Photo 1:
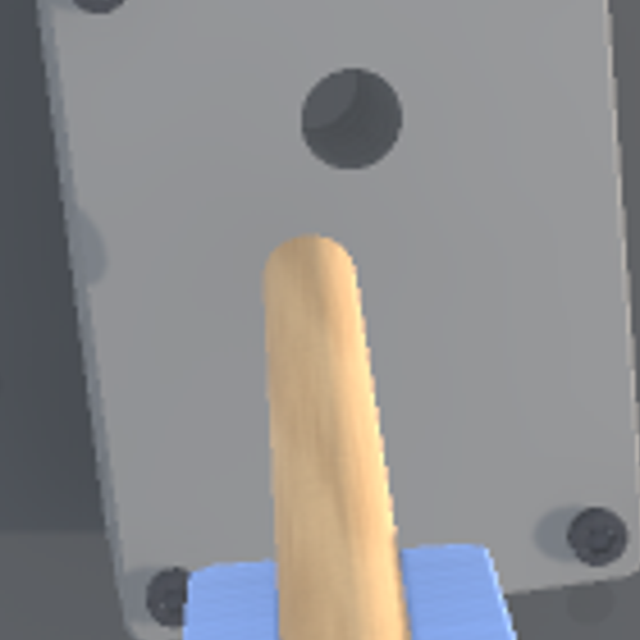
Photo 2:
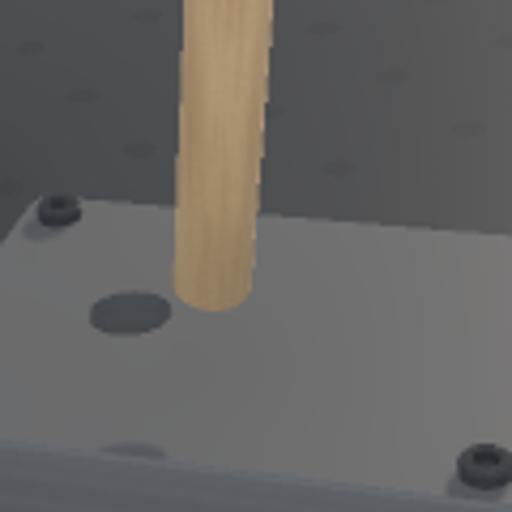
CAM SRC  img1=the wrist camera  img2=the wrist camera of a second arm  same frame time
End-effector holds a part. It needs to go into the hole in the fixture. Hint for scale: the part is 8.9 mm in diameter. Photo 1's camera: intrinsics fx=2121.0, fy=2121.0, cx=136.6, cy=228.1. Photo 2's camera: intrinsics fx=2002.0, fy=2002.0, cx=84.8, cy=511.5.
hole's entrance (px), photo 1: (351, 119)
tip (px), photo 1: (309, 278)
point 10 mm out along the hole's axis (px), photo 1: (370, 136)
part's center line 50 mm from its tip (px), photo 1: (335, 538)
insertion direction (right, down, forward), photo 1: [-0.08, -0.21, 0.97]
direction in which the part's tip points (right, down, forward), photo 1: [0.04, -0.36, 0.93]
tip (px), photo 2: (212, 284)
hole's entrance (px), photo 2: (130, 313)
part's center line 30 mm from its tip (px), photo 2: (225, 61)
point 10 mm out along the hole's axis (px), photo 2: (123, 240)
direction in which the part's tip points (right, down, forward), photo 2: [0.00, 0.68, 0.73]
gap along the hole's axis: 0.0096 m
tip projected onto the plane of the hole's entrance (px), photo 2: (216, 356)
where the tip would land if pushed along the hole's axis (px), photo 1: (293, 255)
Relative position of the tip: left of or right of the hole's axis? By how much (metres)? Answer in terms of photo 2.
right, 0.0098 m
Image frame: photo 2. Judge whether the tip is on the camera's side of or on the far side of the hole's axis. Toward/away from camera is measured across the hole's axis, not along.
camera's side
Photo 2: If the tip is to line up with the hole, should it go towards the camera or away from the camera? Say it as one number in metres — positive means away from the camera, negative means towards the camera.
0.0111
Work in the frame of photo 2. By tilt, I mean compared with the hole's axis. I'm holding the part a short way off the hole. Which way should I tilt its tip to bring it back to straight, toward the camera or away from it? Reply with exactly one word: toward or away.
toward
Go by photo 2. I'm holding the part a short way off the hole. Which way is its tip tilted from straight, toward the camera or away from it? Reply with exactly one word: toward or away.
away
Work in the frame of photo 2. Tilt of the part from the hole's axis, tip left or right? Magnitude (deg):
left, 5°
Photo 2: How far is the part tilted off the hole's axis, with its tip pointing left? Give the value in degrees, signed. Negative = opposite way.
5
